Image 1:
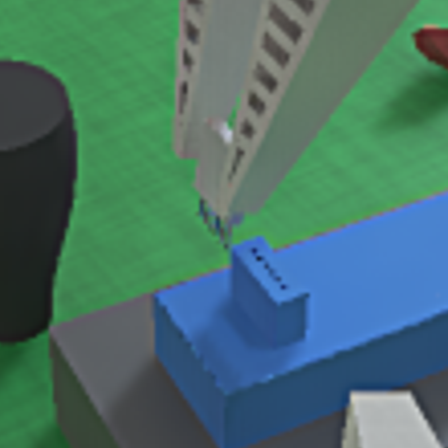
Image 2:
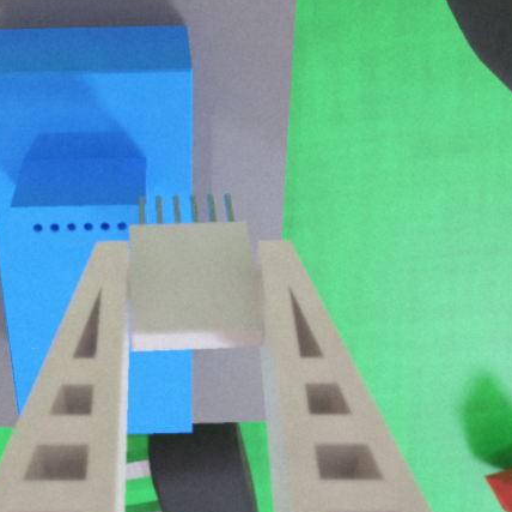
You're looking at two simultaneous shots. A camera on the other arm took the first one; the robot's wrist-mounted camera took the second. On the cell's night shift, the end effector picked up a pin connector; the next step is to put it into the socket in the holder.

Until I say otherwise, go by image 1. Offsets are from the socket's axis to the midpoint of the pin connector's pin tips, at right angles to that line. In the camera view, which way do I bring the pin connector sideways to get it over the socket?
To the right

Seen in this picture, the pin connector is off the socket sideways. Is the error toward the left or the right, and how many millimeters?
Toward the left, 12.4 mm

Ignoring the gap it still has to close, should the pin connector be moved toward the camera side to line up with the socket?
Yes

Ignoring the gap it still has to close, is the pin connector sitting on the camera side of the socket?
No

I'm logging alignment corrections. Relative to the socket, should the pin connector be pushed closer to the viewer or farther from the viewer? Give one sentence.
It should be pushed closer to the viewer.

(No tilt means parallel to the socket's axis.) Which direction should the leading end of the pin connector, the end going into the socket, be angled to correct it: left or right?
right

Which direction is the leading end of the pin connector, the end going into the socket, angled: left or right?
left

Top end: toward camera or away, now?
away
